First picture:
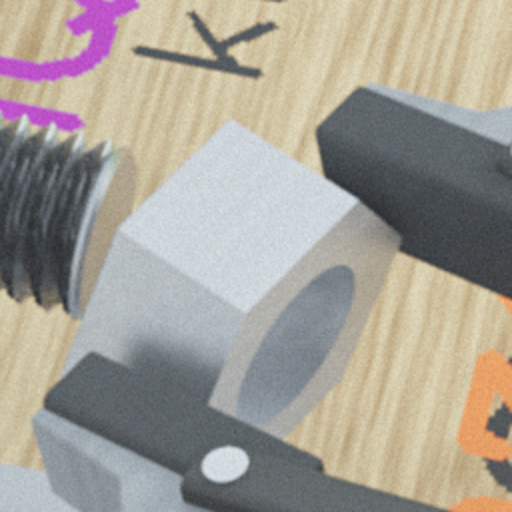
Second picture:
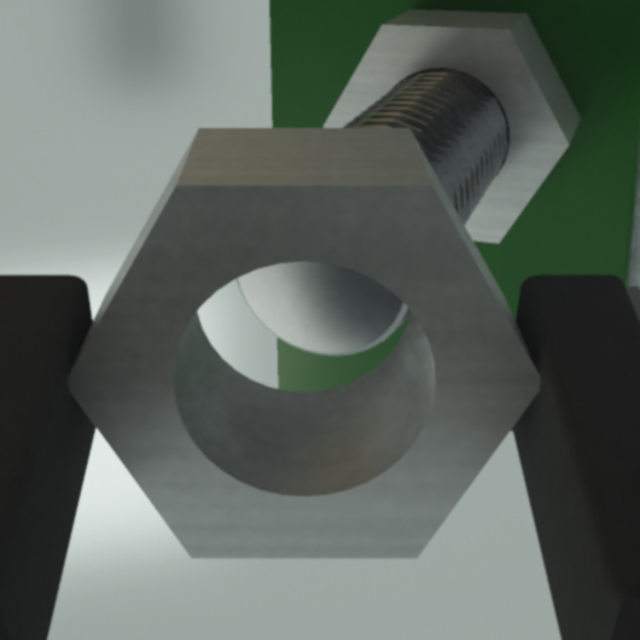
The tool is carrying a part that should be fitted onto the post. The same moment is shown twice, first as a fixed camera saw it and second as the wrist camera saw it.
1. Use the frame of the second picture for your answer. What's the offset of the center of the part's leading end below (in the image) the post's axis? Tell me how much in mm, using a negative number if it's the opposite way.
-1
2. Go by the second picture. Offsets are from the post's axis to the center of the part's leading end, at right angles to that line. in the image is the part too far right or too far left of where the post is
too far right
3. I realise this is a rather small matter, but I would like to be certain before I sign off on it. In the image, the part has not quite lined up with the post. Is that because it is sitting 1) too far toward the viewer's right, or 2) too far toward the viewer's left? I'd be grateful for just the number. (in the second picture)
1
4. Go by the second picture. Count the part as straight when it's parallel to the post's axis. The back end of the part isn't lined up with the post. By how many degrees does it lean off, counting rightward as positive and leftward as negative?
+20°
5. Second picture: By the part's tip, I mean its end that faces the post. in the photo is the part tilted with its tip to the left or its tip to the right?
left
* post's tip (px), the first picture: (108,235)
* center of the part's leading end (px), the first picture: (170,264)
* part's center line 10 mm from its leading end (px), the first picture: (243,312)
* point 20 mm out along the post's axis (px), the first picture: (287,285)
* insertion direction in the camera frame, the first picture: [-0.94, -0.29, 0.20]
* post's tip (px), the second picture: (318,270)
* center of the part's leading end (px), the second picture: (304,294)
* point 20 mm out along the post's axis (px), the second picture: (238,357)
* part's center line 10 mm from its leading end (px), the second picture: (304,343)
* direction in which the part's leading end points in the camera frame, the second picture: [0.00, -0.31, 0.95]
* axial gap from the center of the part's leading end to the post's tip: 7 mm
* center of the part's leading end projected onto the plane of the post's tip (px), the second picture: (329,266)
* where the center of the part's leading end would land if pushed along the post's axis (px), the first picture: (105,246)
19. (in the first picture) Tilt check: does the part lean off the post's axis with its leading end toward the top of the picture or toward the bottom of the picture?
up
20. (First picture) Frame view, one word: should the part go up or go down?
up
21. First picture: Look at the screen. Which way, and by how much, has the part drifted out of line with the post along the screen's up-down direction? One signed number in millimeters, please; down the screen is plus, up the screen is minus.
+1 mm
